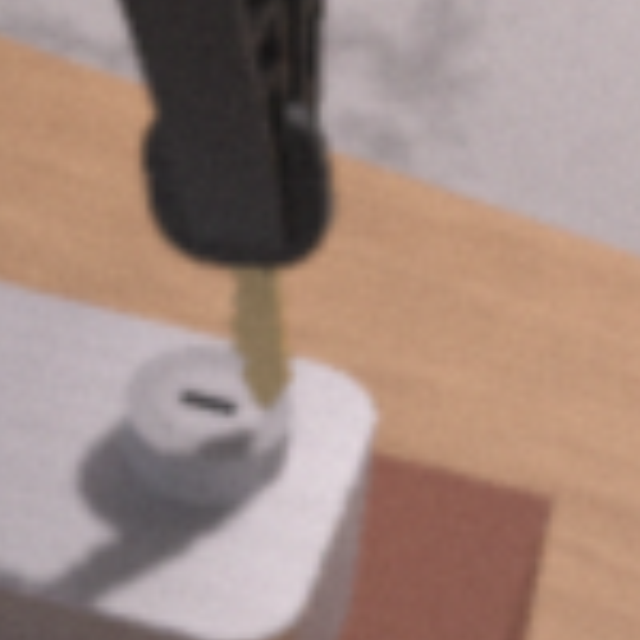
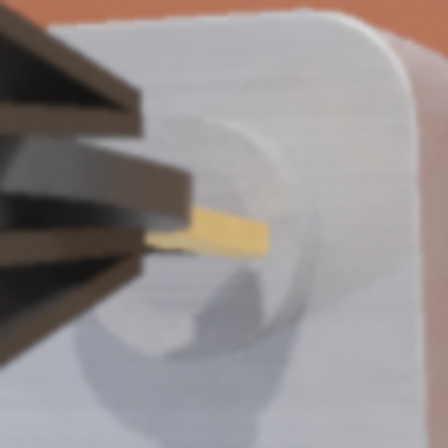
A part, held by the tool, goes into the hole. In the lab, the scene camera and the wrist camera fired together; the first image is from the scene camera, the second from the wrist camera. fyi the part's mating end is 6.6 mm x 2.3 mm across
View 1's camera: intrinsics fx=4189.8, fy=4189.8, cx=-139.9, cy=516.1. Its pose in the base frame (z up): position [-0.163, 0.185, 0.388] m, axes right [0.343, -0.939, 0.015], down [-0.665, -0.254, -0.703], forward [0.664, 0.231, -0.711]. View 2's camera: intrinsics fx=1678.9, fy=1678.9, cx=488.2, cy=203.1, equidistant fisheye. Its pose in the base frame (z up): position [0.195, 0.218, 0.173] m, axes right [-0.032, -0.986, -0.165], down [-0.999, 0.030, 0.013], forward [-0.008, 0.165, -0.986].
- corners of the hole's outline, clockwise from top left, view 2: (142, 224), (220, 222), (221, 253), (143, 255)
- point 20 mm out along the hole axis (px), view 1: (221, 278)
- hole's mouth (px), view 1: (209, 403)
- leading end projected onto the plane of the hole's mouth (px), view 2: (263, 243)
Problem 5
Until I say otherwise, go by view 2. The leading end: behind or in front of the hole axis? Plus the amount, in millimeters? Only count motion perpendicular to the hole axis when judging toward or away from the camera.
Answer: in front, 7.0 mm
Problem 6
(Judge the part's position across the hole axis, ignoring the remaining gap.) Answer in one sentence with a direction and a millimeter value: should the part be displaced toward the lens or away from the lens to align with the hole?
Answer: It should be displaced 7.0 mm away from the lens.
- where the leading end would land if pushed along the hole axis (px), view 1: (264, 420)
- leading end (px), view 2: (252, 244)
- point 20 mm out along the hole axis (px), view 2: (85, 248)
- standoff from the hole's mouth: 2.9 mm
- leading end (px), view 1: (266, 403)
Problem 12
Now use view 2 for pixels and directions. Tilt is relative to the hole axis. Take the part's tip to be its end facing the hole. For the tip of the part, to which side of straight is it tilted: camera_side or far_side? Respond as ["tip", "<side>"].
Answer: ["tip", "camera_side"]
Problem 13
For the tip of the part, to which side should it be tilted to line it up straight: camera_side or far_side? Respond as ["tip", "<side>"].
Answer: ["tip", "far_side"]
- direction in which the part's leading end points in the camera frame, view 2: [0.40, 0.14, 0.90]
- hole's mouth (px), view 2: (181, 239)
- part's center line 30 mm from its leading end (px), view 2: (8, 189)
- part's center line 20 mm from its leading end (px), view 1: (247, 255)
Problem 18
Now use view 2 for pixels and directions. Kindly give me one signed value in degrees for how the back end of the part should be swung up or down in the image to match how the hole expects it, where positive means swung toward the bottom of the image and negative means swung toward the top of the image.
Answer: +10°
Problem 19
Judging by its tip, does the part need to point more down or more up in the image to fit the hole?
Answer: up
